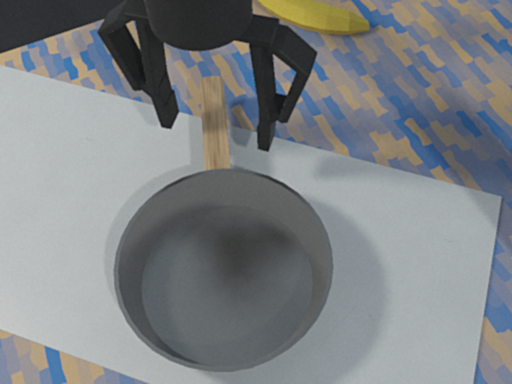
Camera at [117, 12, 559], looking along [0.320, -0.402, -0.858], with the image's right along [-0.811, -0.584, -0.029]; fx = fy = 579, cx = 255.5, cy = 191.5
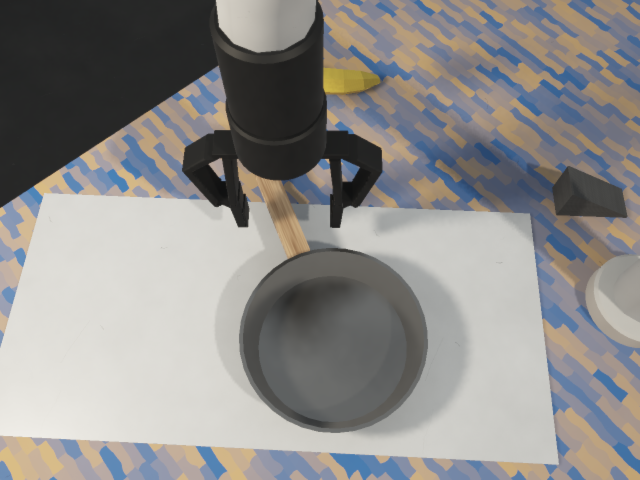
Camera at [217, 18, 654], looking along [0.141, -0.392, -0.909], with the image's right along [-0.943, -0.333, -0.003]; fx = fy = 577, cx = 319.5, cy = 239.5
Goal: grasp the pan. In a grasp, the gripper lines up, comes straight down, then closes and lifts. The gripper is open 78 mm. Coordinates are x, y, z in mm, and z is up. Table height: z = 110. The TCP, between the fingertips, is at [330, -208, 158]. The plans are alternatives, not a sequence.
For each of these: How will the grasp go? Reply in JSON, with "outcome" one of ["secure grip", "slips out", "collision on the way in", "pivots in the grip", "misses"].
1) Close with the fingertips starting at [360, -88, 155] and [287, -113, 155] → {"outcome": "misses"}
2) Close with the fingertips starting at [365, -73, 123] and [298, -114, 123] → {"outcome": "pivots in the grip"}
